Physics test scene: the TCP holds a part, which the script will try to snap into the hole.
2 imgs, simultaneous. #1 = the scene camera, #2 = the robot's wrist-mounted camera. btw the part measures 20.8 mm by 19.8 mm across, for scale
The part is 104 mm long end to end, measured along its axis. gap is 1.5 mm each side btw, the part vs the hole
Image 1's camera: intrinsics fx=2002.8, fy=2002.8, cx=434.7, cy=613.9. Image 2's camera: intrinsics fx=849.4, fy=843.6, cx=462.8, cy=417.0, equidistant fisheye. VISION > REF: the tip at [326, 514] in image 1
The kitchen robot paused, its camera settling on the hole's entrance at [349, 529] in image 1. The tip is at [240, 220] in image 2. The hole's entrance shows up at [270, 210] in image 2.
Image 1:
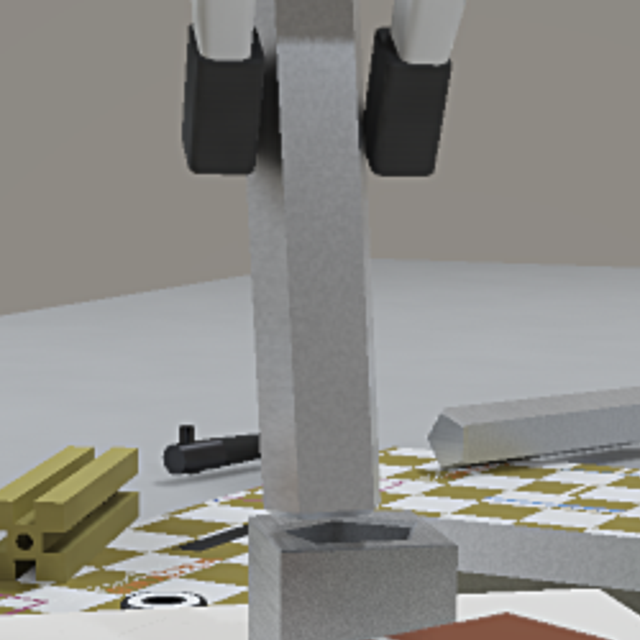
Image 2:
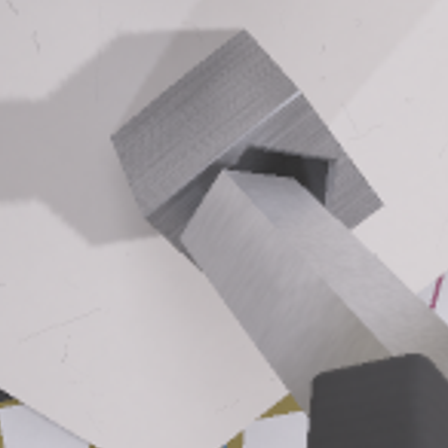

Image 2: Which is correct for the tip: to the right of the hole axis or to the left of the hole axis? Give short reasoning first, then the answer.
Tip at [240, 220], hole at [270, 210]
Gap along the axis ≈ 3.6 mm
Pushed straight in, it lands at [234, 209]
Its miss has a component of 30.6 px to the left
Scale that way ≈ 6.01 px/mm
Offset = 30.6 / 6.01 = 5.1 mm
=> left
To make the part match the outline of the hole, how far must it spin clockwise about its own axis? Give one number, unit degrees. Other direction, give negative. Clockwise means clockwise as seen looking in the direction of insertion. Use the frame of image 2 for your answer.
0
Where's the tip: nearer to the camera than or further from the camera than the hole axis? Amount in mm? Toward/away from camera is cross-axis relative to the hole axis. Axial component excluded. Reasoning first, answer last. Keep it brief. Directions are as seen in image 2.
Image 2: tip at [240, 220], hole at [270, 210]
Image 1: tip at [326, 514], hole at [349, 529]
Let g be the gap along the axis, d the offset away from image 2's camera, and s the offset to the right in image 2
s ≈ -5.1 mm
In image 2 it looks -1.3 mm out along the axis: 0.61 g + 0.79 d + 0.02 s = -1.3
In image 1 it looks 2.5 mm out along the axis: 0.98 g + 0.01 d + 0.19 s = 2.5
Solving: g = 3.6 mm, d = -4.3 mm
=> nearer, 4.3 mm
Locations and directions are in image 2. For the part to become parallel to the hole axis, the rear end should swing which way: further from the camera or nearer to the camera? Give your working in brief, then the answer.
Tip at [240, 220]
30 mm back along its center line: [322, 315]
If it were straight, that would be at [307, 333]
The difference has a component of 6.5 px nearer to the camera
At about 5.09 px/mm, that's 6.5 / 5.09 = 1.3 mm
Its rear end leans asin(1.3 / 30) = 2° that way, so its tip points further from the camera
=> further
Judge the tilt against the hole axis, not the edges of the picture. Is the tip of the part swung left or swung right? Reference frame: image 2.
It's swung left.
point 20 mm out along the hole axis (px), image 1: [350, 415]
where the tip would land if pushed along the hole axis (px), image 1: [326, 534]
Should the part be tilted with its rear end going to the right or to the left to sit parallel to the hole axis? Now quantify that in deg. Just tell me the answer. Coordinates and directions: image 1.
right, 3°
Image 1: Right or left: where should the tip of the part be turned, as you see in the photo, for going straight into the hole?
left
